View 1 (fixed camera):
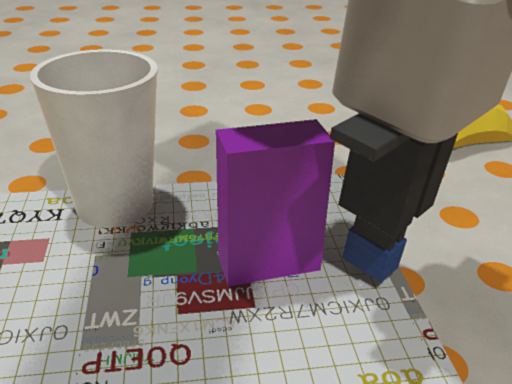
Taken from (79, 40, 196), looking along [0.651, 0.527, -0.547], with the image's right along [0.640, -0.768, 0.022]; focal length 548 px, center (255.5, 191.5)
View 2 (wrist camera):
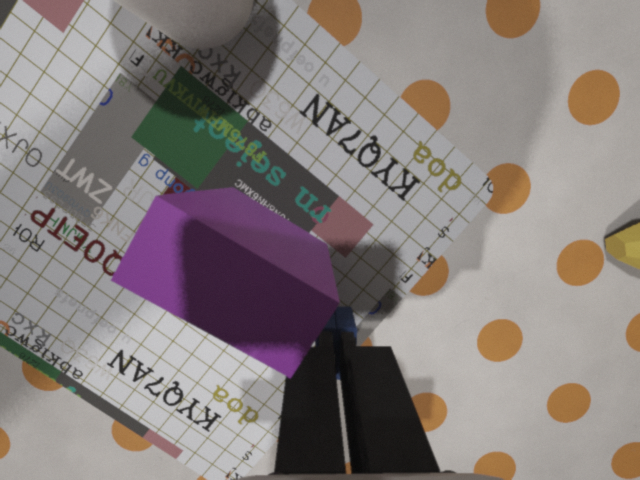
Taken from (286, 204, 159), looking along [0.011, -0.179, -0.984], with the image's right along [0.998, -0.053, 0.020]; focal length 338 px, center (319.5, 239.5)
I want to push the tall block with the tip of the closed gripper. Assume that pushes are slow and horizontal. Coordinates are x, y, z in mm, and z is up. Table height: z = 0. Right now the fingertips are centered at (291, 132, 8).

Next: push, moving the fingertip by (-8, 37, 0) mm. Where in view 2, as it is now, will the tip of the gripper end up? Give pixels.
(311, 255)

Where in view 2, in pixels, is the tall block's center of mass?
(253, 256)

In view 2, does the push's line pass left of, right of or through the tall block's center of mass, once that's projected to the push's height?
Right of it

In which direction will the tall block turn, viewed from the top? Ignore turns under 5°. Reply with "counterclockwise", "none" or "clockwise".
counterclockwise

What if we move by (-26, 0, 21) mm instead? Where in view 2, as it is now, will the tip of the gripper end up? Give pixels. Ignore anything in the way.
(274, 356)

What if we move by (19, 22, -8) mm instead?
(368, 280)
